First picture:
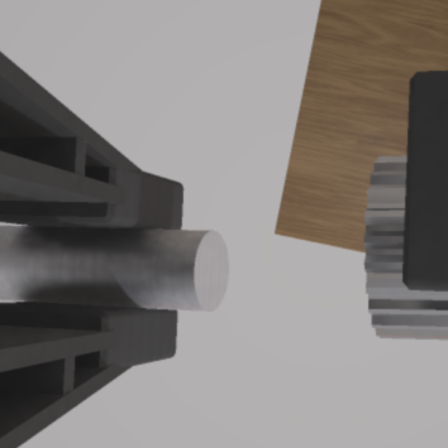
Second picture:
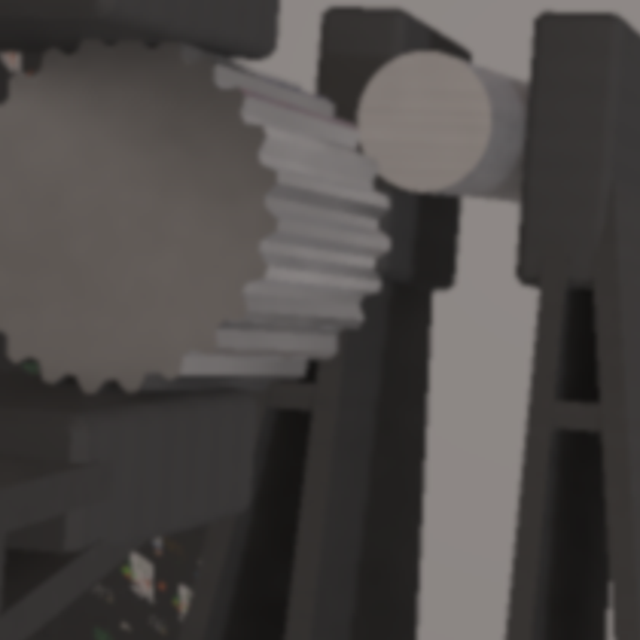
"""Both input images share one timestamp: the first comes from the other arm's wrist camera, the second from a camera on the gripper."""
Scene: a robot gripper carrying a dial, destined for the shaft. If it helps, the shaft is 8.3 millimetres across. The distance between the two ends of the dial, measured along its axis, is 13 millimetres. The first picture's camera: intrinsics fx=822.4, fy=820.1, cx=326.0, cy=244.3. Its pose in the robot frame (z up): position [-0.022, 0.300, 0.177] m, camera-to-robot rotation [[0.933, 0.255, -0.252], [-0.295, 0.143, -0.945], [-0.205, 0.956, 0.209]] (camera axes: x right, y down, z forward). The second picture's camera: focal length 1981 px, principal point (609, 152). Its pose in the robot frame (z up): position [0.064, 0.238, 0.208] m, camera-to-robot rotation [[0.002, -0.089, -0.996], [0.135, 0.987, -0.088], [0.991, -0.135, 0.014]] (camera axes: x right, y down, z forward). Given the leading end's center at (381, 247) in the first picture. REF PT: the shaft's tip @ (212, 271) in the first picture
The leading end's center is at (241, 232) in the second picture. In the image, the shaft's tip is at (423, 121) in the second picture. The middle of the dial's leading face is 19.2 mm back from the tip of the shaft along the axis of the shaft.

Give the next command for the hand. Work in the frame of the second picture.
Swing the dial's back end 3 deg down in the image and 2 deg towards the camera, pivoting on its leading end. Shift the dial 7.2 mm up in the image and 2.1 mm towards the camera. Then guide it straight on.

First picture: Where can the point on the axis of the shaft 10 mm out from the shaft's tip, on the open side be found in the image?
(305, 274)

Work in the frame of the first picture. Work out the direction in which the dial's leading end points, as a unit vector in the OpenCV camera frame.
[-0.97, 0.00, 0.24]

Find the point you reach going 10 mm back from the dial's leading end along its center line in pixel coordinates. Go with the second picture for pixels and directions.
(145, 216)

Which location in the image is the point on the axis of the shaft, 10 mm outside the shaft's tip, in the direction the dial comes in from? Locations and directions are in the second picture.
(365, 108)

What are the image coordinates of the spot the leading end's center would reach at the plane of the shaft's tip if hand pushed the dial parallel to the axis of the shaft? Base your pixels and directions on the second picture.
(374, 237)

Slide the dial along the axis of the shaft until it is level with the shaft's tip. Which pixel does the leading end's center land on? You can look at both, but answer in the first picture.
(182, 241)

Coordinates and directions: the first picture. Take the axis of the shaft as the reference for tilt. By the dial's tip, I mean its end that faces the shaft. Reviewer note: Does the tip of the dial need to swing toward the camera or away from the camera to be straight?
The tip needs to swing 3° away from the camera.

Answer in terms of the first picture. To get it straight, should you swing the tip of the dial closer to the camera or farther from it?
farther
